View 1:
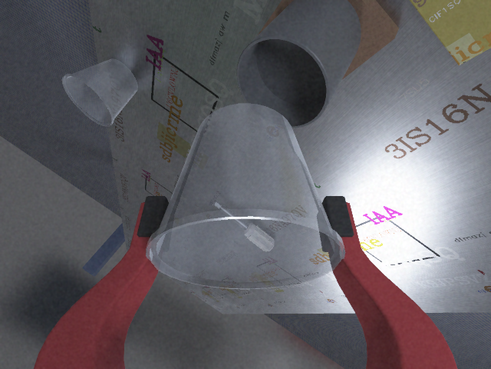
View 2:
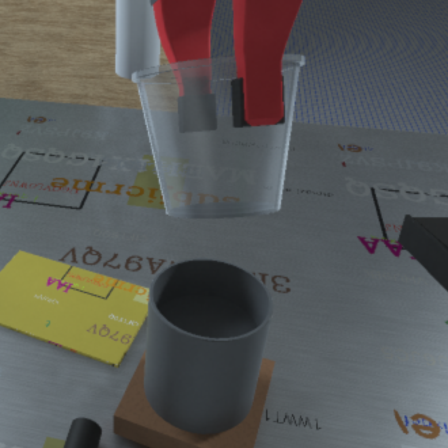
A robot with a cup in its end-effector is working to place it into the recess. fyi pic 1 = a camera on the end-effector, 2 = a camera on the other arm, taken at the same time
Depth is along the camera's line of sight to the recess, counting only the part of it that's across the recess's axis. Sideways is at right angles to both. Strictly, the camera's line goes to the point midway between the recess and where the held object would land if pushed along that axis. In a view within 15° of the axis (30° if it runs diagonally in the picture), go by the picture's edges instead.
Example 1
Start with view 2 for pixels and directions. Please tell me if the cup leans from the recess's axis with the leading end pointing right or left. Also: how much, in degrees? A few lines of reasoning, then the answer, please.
Leading end at x=222, y=210
50 mm back along its center line: x=215, y=69
If it were straight, that would be at x=240, y=78
The difference has a component of 27.1 px left
At about 3.09 px/mm, that's 27.1 / 3.09 = 8.8 mm
Its tail end leans asin(8.8 / 50) = 10° that way, so its leading end points right
So: Right, 10°
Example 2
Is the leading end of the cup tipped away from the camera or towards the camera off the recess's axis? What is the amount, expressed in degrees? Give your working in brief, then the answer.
If it were straight, the cup would be seen about 56° from end-on
It's seen about 83° from end-on
Its tail end leans 83 - 56 = 27° away from the camera, so its leading end points towards the camera
So: Towards, 27°
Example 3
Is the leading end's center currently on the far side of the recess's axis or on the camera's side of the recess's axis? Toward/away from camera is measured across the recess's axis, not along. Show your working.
View 2: leading end at x=222, y=210, recess at x=210, y=295
View 1: leading end at x=245, y=142, recess at x=279, y=87
Let g be the gap along the axis, d the offset away from view 2's camera, and s the offset to the right in view 2
s ≈ 0.1 mm
In view 2 it looks 31.0 mm out along the axis: 0.74 g + 0.67 d = 31.0
In view 1 it looks 2.3 mm across the axis (right is positive): 1.0 d + 0.05 s = 2.3
Solving: g = 39.8 mm, d = 2.3 mm
So: Far side
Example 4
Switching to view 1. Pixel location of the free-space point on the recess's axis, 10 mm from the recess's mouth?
x=271, y=99
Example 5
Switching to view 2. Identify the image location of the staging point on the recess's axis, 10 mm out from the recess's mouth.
x=212, y=276
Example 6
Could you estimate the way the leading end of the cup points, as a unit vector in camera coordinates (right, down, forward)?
[0.08, 0.99, 0.13]
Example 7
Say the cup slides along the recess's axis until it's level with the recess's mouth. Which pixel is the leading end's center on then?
x=211, y=292
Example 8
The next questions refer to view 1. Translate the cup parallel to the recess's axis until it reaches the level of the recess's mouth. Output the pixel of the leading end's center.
x=283, y=90
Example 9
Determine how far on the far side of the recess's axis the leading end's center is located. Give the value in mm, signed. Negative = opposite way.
+0.1
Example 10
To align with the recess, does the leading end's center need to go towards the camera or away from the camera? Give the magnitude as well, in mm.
Towards, 0.1 mm
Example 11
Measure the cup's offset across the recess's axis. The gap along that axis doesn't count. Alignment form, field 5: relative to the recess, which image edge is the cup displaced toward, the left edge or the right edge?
Right edge
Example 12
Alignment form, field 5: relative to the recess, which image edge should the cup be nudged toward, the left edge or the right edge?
Left edge
